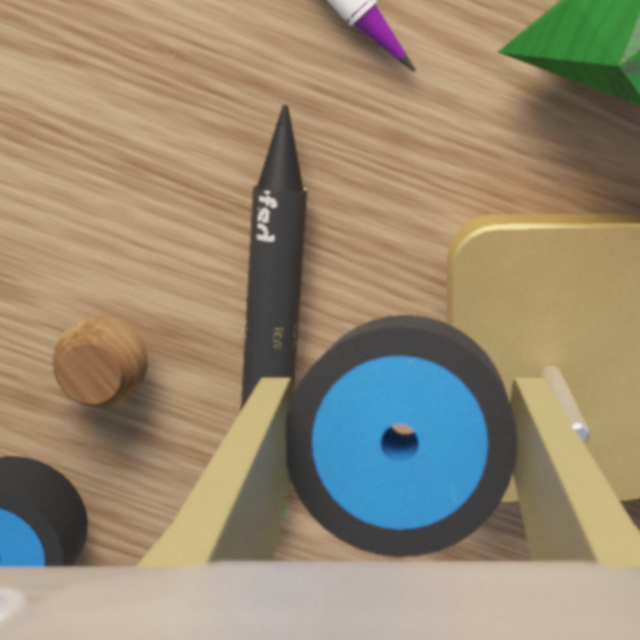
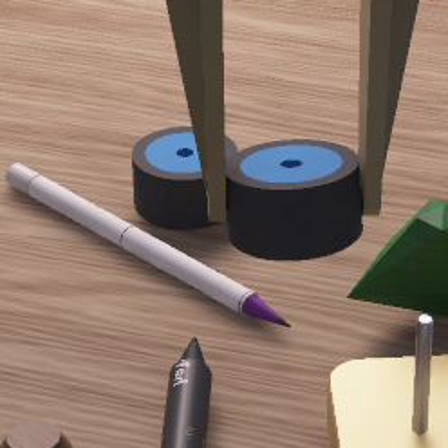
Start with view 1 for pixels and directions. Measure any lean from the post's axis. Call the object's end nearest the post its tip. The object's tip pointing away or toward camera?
away
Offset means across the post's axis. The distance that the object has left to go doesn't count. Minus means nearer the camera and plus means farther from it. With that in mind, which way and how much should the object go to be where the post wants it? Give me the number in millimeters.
+18.4 mm
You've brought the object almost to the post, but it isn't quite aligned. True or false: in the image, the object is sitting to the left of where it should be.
True
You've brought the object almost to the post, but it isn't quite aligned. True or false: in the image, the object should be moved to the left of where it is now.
False
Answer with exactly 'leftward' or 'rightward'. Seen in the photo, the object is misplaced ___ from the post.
leftward
